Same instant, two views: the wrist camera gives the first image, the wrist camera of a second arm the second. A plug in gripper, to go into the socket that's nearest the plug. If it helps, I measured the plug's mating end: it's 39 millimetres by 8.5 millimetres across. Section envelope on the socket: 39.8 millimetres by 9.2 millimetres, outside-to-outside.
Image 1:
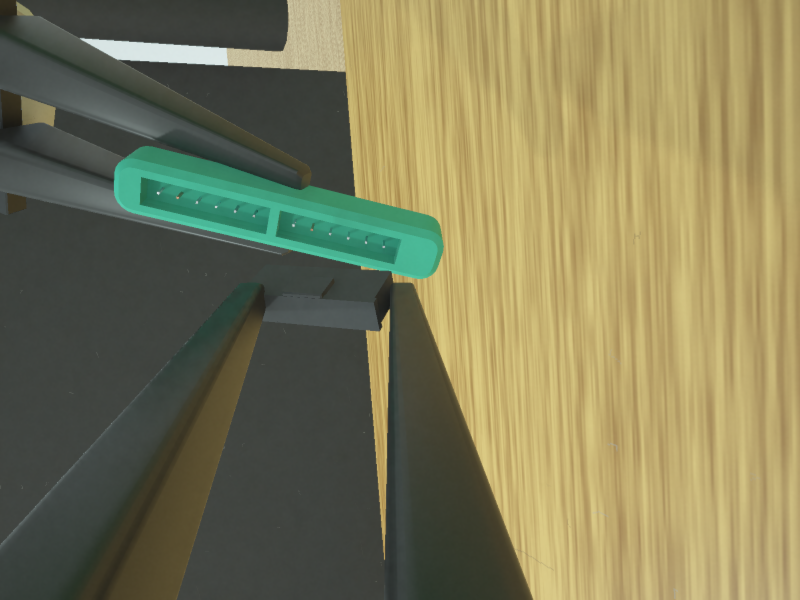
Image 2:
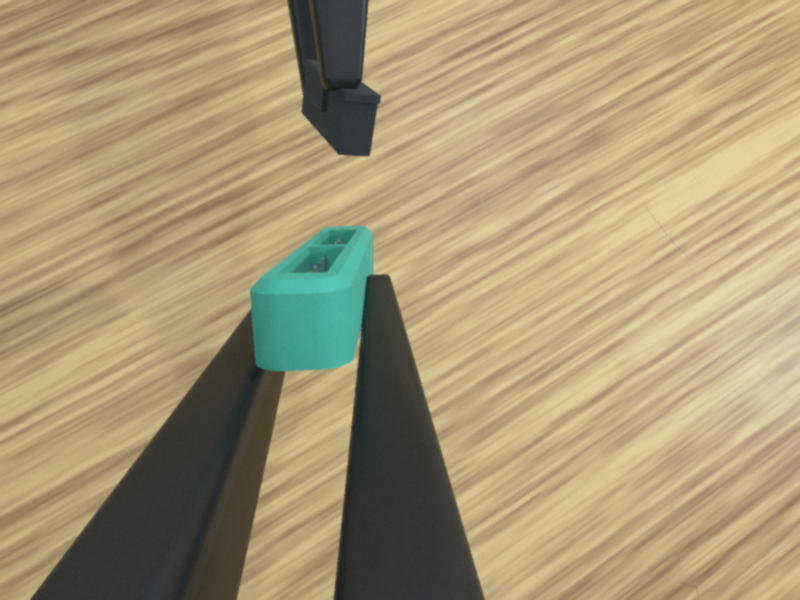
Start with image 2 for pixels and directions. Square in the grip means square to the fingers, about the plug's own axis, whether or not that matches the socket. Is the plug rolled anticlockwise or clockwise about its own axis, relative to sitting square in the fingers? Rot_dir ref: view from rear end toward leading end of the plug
Anticlockwise
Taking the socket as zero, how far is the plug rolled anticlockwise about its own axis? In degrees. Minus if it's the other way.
23
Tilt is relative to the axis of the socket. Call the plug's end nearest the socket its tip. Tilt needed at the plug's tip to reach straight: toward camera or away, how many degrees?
Toward, 18°
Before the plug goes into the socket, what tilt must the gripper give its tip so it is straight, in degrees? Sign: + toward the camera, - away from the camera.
+18°
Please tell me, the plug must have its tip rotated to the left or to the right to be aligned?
To the right.
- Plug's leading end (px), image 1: [329, 279]
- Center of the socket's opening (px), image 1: [338, 238]
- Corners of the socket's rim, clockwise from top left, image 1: [279, 210], [401, 239], [394, 264], [275, 236]
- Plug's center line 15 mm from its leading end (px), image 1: [306, 310]
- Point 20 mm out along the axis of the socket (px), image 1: [333, 265]
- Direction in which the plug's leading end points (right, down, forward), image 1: [0.32, -0.57, 0.76]
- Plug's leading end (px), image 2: [332, 133]
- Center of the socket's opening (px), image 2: [336, 236]
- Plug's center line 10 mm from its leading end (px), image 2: [337, 96]
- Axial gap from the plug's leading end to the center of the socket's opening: 28.5 mm
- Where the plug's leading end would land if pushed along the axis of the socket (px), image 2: [337, 236]
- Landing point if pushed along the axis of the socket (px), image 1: [338, 238]
